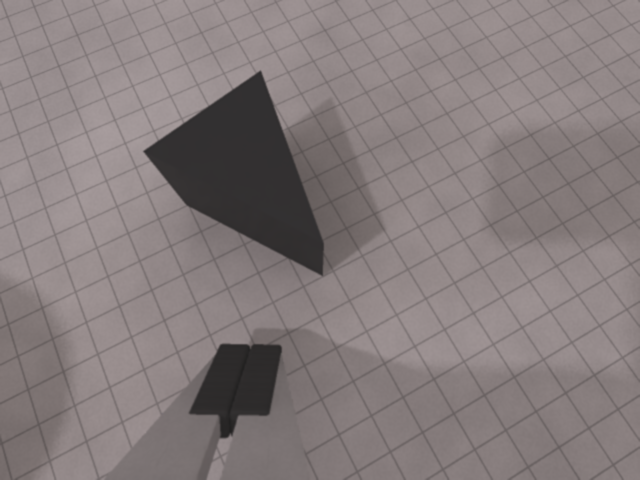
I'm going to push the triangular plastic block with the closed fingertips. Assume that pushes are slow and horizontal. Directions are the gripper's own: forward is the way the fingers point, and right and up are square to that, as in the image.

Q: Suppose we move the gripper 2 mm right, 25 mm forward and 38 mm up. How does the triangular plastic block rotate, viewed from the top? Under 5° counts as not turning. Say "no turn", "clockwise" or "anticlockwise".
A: anticlockwise

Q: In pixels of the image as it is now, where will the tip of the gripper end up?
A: [266, 213]

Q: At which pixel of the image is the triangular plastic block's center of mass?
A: [252, 181]

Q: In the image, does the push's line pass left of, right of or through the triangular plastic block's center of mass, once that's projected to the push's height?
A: Right of it

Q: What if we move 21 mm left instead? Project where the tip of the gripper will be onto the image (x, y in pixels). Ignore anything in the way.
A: [179, 353]
